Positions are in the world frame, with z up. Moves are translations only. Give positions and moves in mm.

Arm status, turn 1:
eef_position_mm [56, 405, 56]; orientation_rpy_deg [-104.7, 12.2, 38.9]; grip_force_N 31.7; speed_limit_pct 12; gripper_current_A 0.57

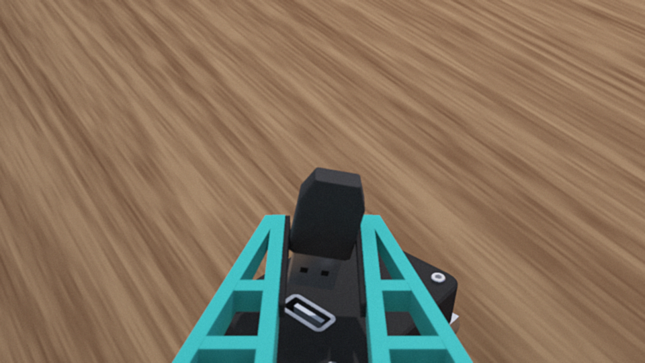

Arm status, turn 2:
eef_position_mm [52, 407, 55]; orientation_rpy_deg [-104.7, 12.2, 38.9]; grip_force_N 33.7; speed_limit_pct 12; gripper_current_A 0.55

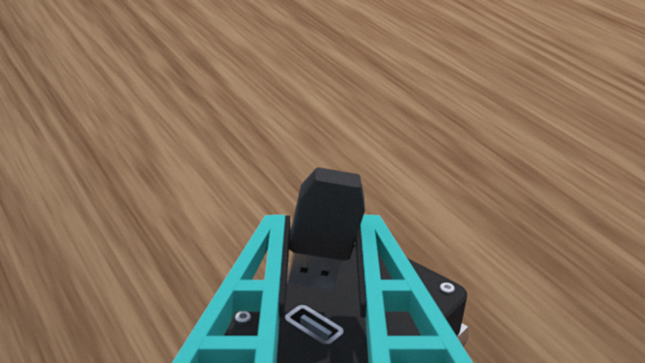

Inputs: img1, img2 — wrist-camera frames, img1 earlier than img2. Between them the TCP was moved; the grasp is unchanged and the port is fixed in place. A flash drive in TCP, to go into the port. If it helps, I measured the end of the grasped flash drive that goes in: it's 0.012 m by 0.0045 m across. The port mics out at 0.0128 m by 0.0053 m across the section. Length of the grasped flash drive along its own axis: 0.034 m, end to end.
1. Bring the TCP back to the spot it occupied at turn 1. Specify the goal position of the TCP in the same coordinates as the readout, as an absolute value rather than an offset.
[56, 405, 56]
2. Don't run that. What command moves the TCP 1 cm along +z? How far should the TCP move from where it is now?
[0, 0, 10]
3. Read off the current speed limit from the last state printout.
12%
